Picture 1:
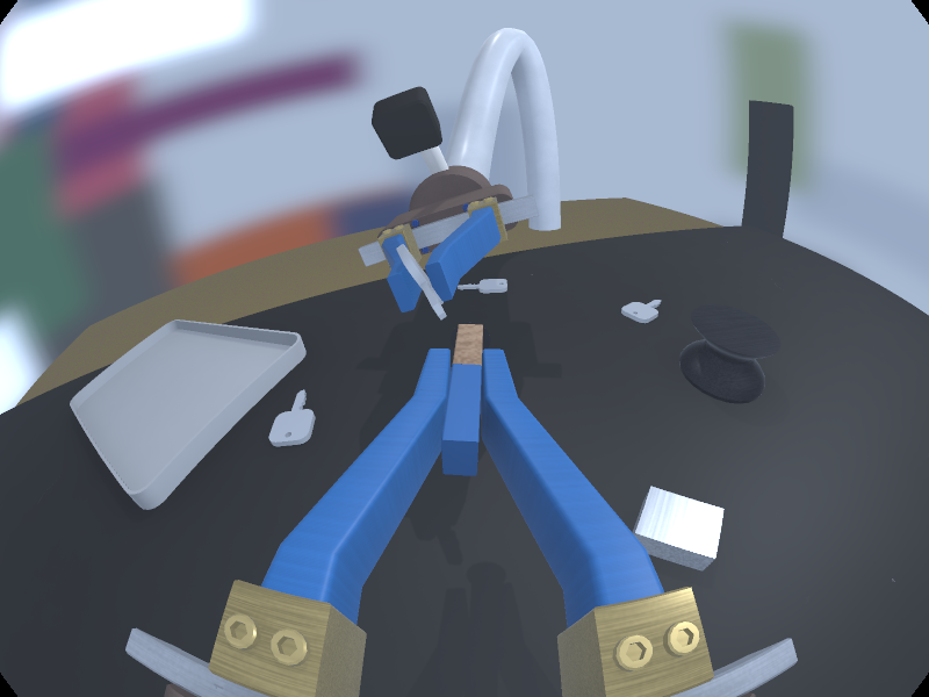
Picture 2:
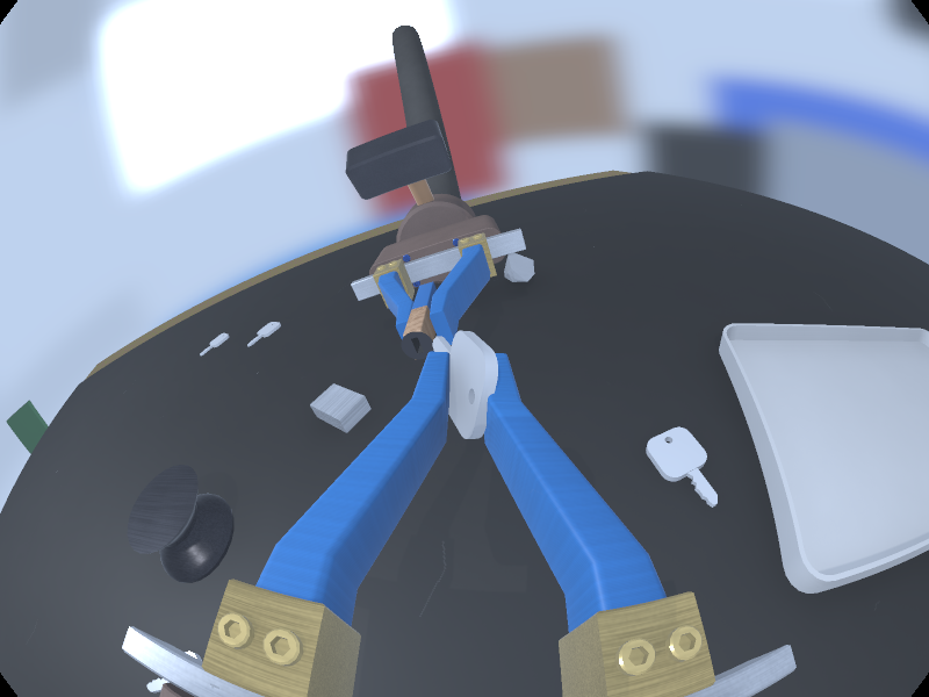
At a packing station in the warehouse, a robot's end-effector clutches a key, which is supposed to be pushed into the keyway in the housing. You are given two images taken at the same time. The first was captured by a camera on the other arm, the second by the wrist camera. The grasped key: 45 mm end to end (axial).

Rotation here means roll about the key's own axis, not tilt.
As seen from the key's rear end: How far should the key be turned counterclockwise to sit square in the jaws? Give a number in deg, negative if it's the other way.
10
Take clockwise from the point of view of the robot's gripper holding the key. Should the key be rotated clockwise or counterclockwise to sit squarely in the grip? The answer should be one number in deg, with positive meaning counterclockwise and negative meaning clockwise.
10
